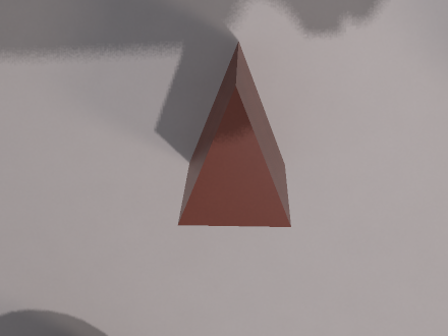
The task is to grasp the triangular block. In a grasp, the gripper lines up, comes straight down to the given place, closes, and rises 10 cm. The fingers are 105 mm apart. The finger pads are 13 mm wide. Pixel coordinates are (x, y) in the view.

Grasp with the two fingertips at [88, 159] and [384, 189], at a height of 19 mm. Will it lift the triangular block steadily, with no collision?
Yes
